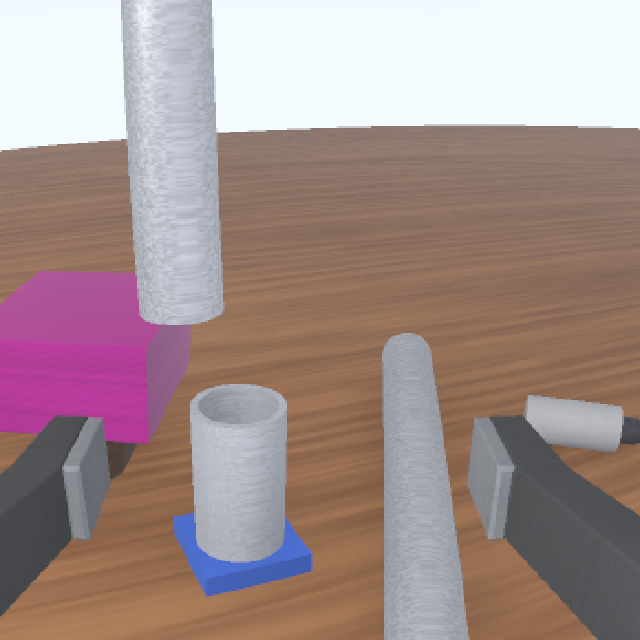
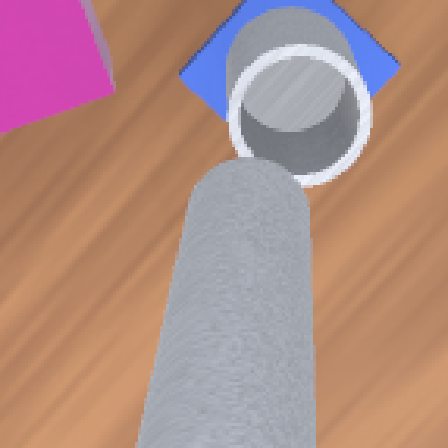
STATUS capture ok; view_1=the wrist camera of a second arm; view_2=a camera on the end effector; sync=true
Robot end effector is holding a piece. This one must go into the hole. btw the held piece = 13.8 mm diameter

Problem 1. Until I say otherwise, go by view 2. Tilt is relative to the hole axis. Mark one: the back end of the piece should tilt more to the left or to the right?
right
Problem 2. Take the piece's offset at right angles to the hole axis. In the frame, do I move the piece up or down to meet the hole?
up
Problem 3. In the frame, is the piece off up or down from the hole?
down
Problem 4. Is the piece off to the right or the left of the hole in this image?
The left
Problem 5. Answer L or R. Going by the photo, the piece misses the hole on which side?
L
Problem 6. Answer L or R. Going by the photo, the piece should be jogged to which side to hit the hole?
R
